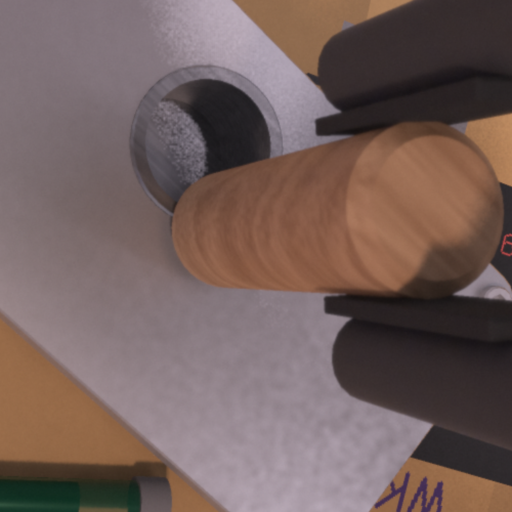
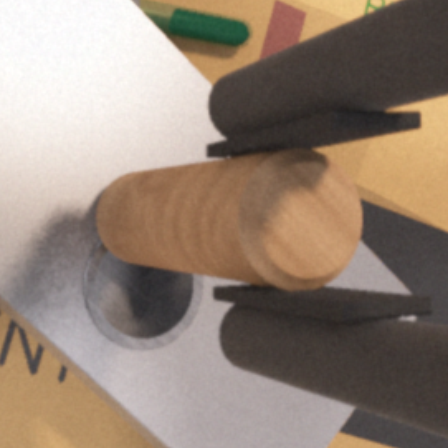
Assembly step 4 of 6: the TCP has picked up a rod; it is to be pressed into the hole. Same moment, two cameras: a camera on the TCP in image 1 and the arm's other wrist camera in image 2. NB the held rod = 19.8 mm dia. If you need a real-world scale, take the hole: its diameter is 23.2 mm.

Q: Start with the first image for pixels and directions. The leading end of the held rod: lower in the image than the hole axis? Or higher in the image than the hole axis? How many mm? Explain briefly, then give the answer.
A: Leading end at (222, 230), hole at (209, 145)
Gap along the axis ≈ 0.4 mm
Pushed straight in, it lands at (221, 230)
Its miss has a component of 86.0 px toward the bottom of the picture
Scale that way ≈ 5.76 px/mm
Offset = 86.0 / 5.76 = 14.9 mm
So: 14.9 mm lower
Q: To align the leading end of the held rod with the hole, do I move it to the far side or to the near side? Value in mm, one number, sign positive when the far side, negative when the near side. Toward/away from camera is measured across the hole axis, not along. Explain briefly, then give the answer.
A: The first image: leading end at (222, 230), hole at (209, 145)
The second image: leading end at (136, 217), hole at (145, 285)
Let g be the gap along the axis, d the offset away from the first image's camera, and s the offset downward in the first image
s ≈ 14.9 mm
In the first image it looks -1.5 mm out along the axis: 0.36 g + 0.93 d - 0.12 s = -1.5
In the second image it looks -4.1 mm out along the axis: 0.38 g - 0.88 d - 0.27 s = -4.1
Solving: g = 0.3 mm, d = 0.2 mm
So: -0.2
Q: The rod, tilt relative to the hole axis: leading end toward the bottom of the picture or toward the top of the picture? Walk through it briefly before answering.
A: Leading end at (222, 230)
50 mm back along its center line: (369, 214)
If it were straight, that would be at (370, 227)
The difference has a component of 12.7 px toward the top of the picture
At about 8.13 px/mm, that's 12.7 / 8.13 = 1.6 mm
Its rear end leans asin(1.6 / 50) = 2° that way, so its leading end points toward the bottom of the picture
So: down
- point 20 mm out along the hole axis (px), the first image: (254, 133)
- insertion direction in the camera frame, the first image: [-0.27, 0.04, 0.96]
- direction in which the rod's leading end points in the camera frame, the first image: [-0.27, 0.07, 0.96]
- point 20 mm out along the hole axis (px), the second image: (184, 291)
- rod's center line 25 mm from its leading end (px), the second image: (185, 218)
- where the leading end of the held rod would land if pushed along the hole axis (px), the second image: (135, 217)
